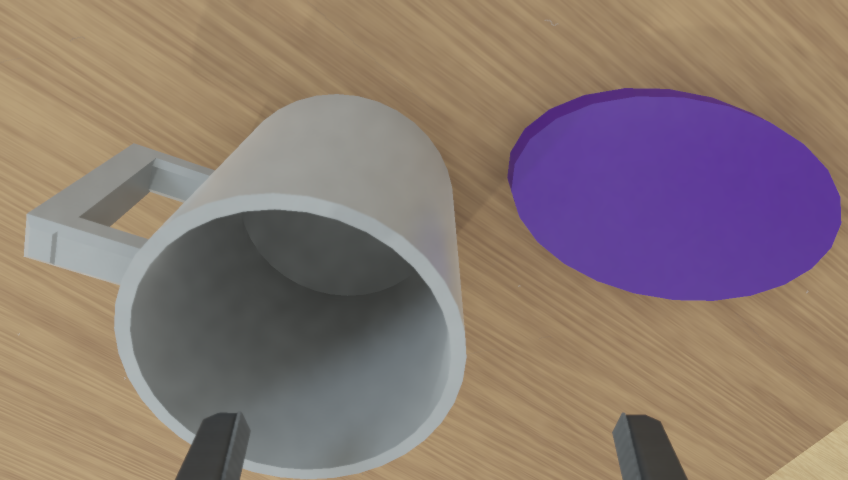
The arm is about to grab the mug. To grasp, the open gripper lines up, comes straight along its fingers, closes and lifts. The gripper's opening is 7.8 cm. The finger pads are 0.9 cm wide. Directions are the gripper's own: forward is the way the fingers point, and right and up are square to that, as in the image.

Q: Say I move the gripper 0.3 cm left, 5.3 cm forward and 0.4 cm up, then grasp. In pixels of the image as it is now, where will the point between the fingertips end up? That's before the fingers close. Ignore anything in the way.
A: [418, 228]

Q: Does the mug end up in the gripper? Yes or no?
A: Yes
